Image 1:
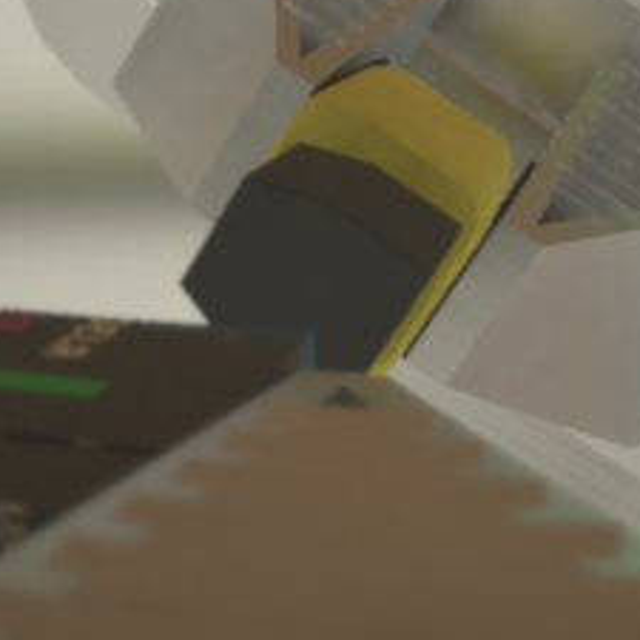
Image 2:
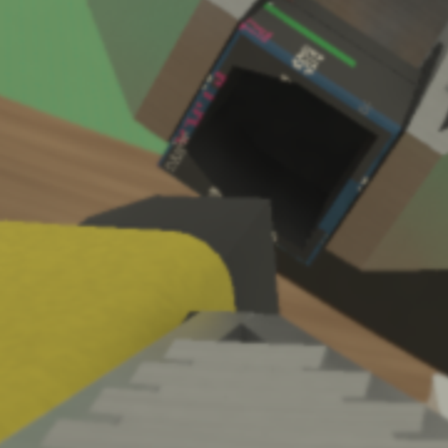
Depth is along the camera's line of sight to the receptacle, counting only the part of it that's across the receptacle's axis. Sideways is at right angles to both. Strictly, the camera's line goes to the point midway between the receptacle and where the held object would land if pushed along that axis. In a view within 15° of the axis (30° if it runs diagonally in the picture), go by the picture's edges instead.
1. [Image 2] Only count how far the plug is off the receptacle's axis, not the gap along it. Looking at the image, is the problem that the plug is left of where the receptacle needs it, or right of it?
It's left of it.
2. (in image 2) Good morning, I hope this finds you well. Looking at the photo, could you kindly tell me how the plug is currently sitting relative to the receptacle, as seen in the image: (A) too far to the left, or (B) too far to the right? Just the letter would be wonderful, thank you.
A
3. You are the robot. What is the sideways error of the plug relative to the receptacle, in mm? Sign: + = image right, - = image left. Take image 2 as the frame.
-1.7 mm
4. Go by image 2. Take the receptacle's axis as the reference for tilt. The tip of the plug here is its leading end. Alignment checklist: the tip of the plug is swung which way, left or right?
right
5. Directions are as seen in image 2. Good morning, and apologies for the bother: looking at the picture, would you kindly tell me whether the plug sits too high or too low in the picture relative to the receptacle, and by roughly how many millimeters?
Too low, by 2.5 mm
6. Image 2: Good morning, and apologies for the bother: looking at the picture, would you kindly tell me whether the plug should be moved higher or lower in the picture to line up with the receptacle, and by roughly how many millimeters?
Higher, by 2.5 mm
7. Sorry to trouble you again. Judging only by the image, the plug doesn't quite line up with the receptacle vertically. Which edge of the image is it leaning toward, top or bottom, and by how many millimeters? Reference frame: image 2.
Bottom, 2.5 mm
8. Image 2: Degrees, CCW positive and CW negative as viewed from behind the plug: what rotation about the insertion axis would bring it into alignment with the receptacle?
-35°
